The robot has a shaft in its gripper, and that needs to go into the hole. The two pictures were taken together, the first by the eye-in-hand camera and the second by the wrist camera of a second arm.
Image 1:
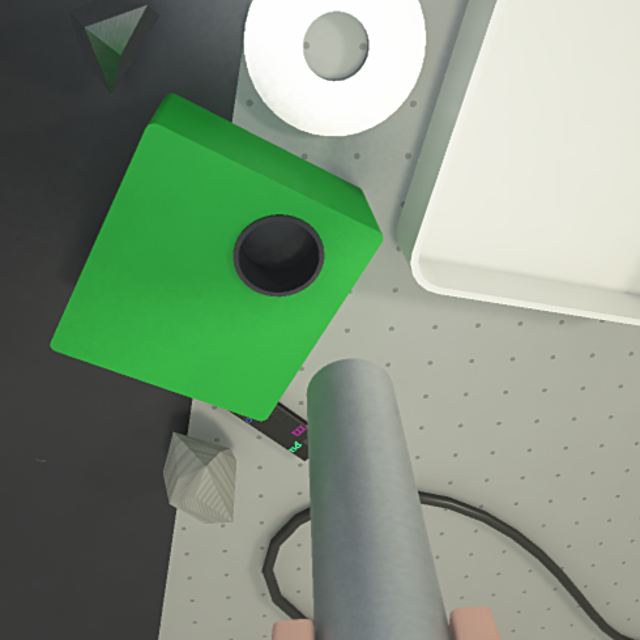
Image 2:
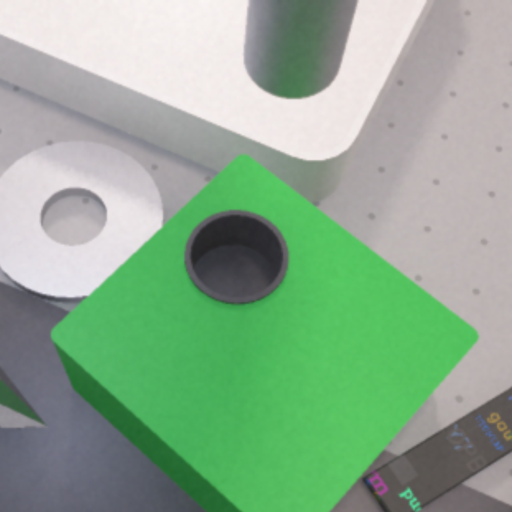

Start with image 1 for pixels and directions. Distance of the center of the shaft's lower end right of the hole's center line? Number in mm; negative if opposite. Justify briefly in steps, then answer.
Tip at [350, 393], hole at [279, 257]
Gap along the axis ≈ 55.8 mm
Pushed straight in, it lands at [323, 269]
Its miss has a component of 41.6 px right
Scale that way ≈ 3.37 px/mm
Offset = 41.6 / 3.37 = 12.3 mm
So: 12.3
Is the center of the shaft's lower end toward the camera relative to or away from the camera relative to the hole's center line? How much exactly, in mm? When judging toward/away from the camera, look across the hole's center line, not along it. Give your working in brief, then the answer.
Image 1: tip at [350, 393], hole at [279, 257]
Image 2: tip at [292, 57], hole at [236, 255]
Let g be the gap along the axis, d the offset away from image 1's camera, and s the offset to the right in image 1
s ≈ 12.4 mm
In image 1 it looks 30.5 mm out along the axis: 0.46 g + 0.88 d - 0.07 s = 30.5
In image 2 it looks 6.0 mm across the axis (right is positive): 1.0 d - 0.01 s = 6.0
Solving: g = 56.5 mm, d = 6.1 mm
So: away, 6.1 mm
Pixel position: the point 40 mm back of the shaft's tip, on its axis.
[373, 567]
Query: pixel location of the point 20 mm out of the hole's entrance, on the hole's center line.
[282, 292]
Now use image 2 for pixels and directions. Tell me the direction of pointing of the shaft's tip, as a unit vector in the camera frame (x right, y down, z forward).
[0.01, 0.27, 0.96]
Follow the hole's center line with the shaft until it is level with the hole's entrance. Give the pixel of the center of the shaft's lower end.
[264, 215]
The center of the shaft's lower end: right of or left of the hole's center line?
right
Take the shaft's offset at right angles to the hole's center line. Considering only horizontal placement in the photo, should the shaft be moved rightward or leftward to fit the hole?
It should be moved leftward.
